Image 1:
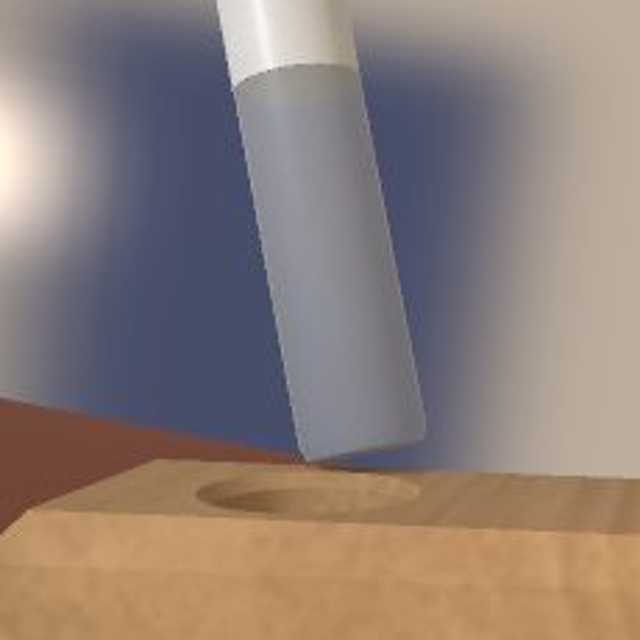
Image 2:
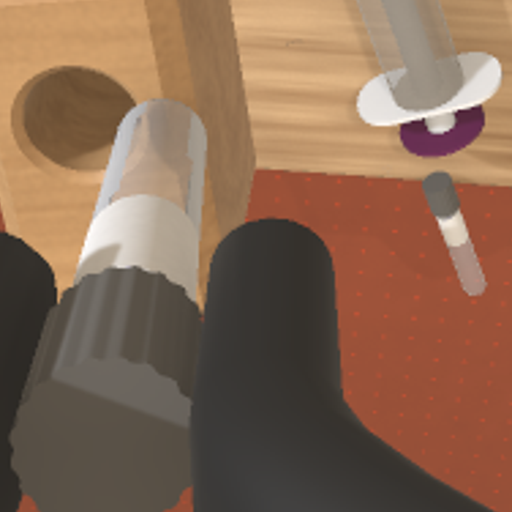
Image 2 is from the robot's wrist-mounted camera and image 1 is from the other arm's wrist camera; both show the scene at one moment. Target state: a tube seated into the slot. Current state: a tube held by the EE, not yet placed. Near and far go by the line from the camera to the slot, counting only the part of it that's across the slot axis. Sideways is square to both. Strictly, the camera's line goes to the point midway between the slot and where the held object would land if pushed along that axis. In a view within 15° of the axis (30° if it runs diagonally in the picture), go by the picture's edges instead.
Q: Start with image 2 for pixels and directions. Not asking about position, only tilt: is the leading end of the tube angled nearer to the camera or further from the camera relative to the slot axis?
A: Further
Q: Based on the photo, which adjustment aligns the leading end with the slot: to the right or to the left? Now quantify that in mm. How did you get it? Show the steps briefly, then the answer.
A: Leading end at (162, 138), slot at (79, 126)
Gap along the axis ≈ 1.1 mm
Pushed straight in, it lands at (164, 131)
Its miss has a component of 81.2 px to the right
Scale that way ≈ 10.91 px/mm
Offset = 81.2 / 10.91 = 7.4 mm
Final answer: 7.4 mm left
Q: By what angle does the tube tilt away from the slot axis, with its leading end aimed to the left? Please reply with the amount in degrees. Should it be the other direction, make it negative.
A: 2
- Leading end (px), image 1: (366, 451)
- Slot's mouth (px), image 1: (310, 490)
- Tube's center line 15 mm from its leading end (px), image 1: (324, 227)
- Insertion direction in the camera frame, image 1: [-0.03, 1.00, 0.09]
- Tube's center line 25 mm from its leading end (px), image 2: (142, 250)
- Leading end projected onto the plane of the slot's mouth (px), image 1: (366, 469)
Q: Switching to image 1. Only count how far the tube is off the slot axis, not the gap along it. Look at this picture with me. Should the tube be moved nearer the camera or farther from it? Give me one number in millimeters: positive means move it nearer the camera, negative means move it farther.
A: +7.1 mm
